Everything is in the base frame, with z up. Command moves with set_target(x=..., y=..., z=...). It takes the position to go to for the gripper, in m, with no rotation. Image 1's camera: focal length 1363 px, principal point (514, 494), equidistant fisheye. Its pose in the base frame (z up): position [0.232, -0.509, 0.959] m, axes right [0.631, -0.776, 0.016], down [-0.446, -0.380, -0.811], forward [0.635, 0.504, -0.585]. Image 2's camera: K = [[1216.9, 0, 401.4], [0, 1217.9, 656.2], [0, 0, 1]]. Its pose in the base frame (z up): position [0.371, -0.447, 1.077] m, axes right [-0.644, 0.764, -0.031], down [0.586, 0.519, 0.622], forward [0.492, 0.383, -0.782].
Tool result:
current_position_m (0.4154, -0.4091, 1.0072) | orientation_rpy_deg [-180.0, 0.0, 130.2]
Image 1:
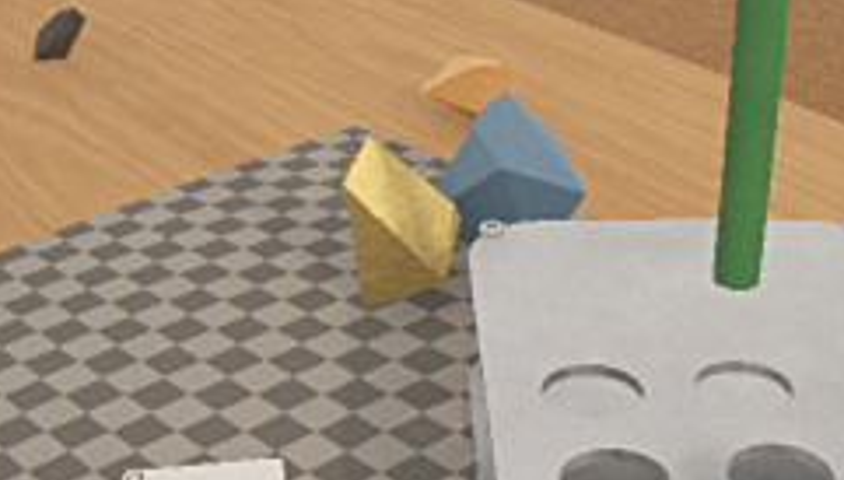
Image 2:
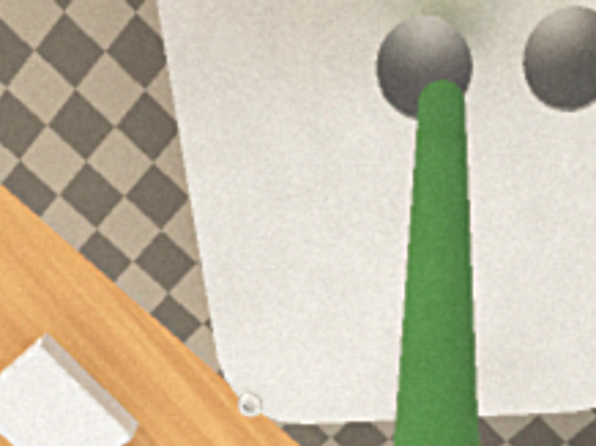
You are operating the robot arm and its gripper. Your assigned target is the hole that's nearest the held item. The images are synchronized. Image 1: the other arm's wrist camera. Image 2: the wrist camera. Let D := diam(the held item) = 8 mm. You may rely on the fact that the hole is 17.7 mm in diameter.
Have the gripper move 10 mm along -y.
set_target(x=0.4154, y=-0.4191, z=1.0072)
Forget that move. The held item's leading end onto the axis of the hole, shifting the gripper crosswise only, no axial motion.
set_target(x=0.4168, y=-0.4123, z=1.0072)
